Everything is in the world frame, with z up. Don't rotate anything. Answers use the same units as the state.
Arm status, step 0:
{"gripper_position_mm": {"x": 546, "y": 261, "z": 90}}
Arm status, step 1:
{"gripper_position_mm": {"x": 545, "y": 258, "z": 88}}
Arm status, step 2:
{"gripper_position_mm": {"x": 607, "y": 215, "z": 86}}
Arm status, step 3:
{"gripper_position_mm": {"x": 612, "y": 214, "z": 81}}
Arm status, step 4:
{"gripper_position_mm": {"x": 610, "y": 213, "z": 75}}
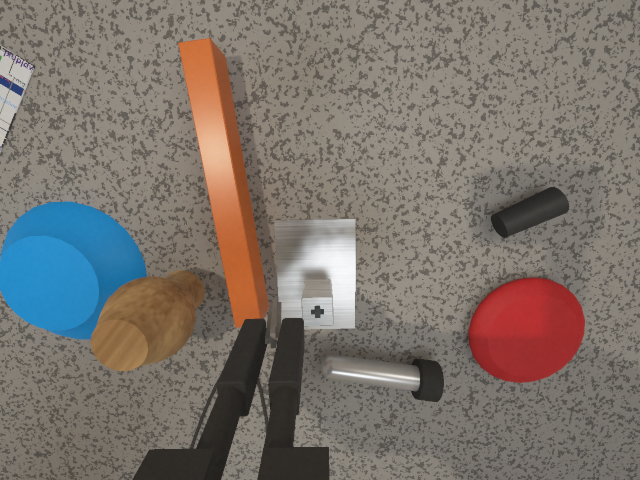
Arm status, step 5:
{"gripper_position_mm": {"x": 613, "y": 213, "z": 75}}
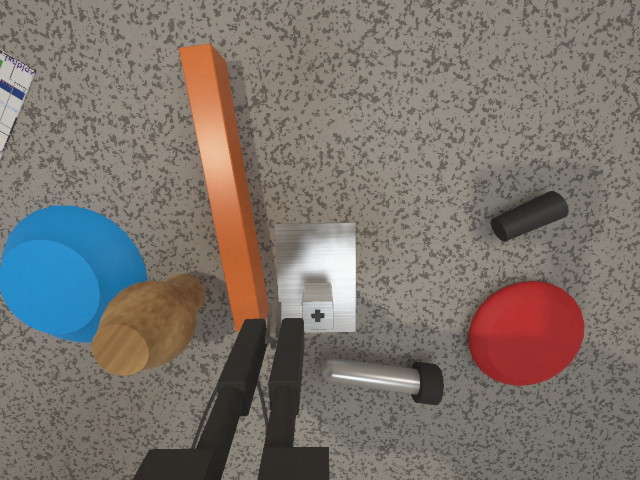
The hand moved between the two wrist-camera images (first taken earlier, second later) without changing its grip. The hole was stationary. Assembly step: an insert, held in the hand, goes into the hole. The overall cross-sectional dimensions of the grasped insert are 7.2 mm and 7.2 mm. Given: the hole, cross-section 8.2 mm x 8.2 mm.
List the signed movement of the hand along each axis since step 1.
{"x": 68, "y": -45, "z": -13}

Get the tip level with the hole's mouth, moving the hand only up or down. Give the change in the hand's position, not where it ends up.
{"x": 0, "y": 0, "z": -1}
